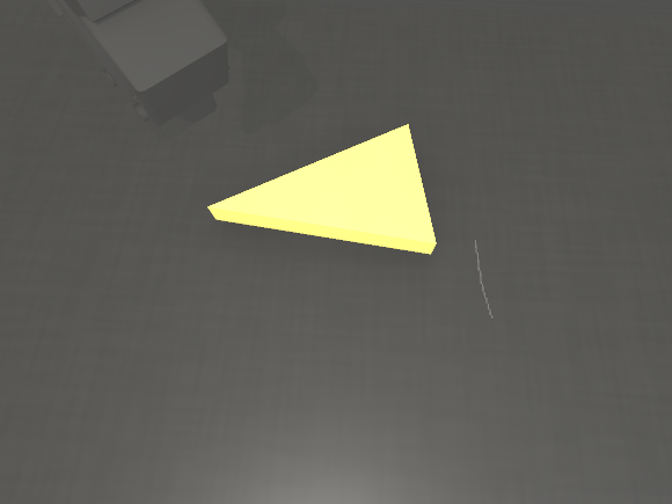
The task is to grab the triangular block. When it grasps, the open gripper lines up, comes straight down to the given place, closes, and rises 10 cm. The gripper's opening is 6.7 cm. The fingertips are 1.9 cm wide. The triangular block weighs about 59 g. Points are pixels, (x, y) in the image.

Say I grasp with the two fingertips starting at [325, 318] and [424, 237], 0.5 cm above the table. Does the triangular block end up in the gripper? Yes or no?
No
